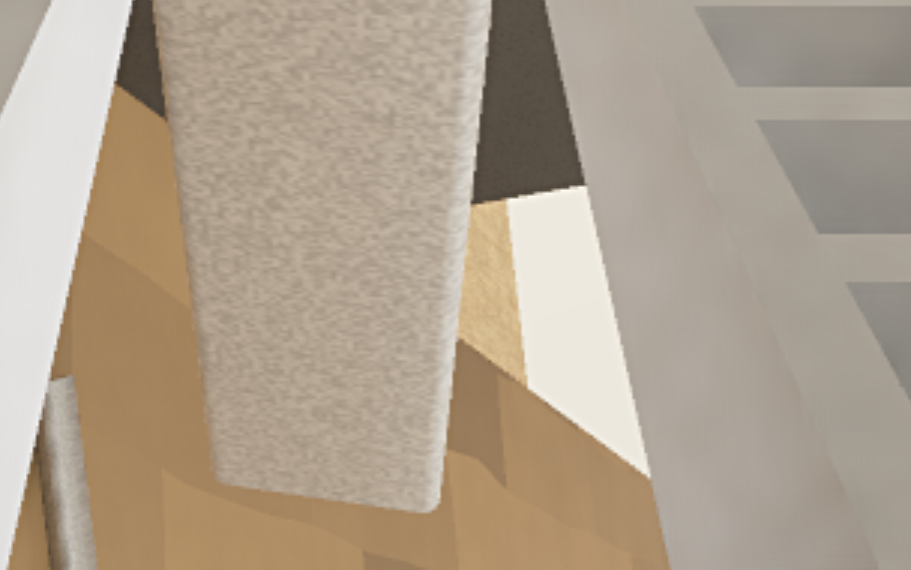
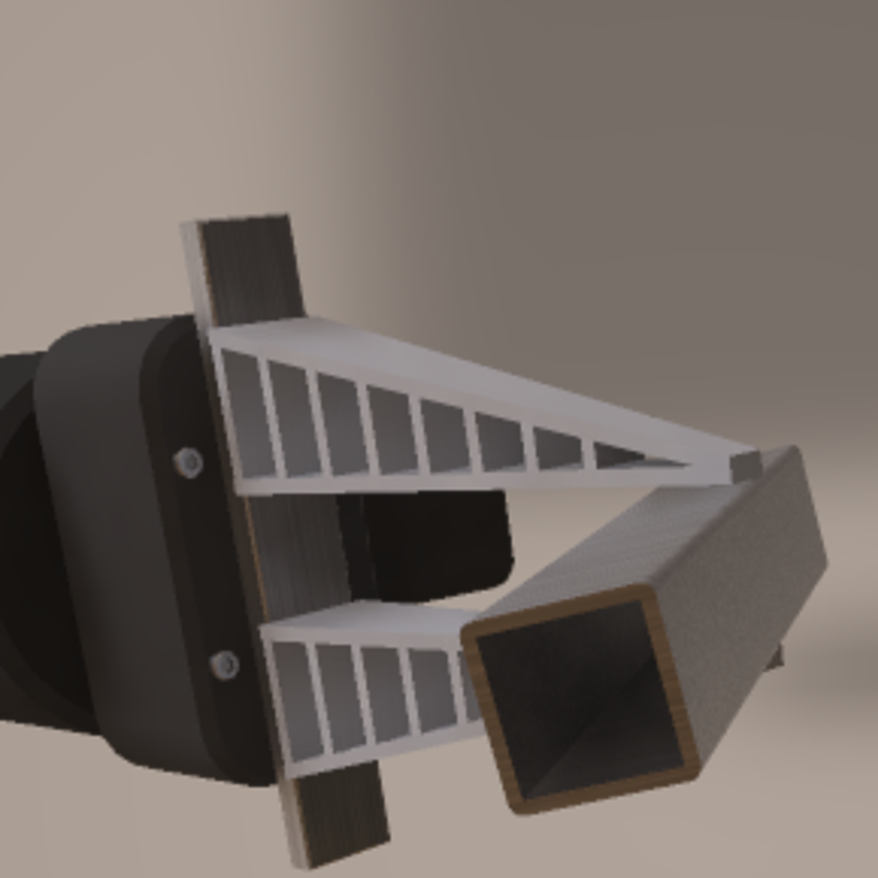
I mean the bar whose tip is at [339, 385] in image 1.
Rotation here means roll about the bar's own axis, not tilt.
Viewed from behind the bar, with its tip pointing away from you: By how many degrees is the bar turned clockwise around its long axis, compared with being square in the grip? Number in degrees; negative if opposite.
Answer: 8
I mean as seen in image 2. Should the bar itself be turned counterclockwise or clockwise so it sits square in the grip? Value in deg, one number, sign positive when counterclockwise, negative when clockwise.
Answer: -8
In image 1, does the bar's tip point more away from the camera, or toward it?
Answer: away
